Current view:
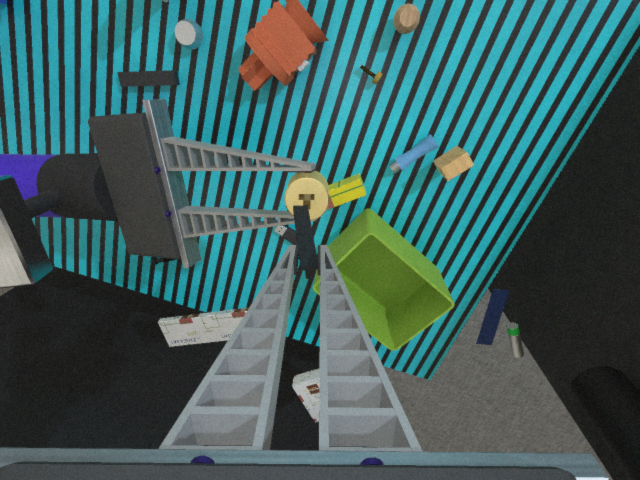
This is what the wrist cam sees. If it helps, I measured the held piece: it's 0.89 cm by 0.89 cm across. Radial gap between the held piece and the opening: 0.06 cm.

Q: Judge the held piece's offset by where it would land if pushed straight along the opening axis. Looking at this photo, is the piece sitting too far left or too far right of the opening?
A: It's sitting too far left.

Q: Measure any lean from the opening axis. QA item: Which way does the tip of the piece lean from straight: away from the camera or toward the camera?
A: The tip leans 15° toward the camera.

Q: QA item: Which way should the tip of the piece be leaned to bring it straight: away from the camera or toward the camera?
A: The tip should be leaned 15° away from the camera.

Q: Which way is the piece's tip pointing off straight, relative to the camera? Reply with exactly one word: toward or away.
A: toward

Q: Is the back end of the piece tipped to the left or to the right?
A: right

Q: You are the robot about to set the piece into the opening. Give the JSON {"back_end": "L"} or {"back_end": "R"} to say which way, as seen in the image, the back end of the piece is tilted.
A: {"back_end": "R"}

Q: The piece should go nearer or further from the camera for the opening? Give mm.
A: Nearer, 3.6 mm.
